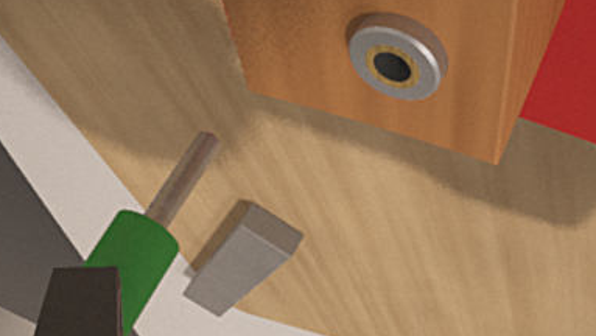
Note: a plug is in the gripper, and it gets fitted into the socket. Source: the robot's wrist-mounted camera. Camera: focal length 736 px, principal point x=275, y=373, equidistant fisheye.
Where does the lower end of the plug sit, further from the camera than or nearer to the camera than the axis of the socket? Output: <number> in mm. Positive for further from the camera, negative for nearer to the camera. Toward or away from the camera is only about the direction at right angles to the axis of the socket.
34
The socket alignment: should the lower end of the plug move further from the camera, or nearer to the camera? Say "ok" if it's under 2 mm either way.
nearer
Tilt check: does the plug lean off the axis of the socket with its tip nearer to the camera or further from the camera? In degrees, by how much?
1° further
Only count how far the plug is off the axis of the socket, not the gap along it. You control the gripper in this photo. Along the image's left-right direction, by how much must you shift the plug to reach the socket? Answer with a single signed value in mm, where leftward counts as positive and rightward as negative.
-14 mm
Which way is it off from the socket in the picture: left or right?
Left
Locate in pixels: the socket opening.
x=392, y=66
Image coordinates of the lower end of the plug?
x=211, y=138
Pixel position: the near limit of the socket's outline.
x=401, y=56
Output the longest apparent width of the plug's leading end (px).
19
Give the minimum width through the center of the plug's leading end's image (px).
9
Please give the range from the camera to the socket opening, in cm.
8.3 cm
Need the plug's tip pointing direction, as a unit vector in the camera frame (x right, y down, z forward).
[0.45, -0.85, 0.28]
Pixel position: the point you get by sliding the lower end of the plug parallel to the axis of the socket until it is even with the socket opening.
x=216, y=130
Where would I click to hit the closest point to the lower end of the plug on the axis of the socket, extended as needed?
x=387, y=75
